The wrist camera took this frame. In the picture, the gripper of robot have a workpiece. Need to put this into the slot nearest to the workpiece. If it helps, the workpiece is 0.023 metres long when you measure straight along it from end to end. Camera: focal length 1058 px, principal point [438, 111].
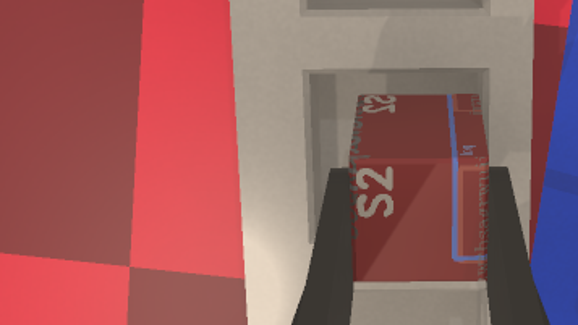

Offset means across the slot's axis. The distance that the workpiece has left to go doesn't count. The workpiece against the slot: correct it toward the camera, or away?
away

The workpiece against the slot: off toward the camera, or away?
toward the camera

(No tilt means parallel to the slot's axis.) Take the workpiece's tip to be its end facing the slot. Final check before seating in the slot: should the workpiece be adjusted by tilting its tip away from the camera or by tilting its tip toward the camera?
It should be adjusted by tilting its tip 5.3° away from the camera.

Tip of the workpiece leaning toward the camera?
Yes

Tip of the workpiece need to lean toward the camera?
No

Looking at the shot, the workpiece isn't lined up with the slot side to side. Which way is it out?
Right

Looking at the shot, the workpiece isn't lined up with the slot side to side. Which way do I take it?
Left

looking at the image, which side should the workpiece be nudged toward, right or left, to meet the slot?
left
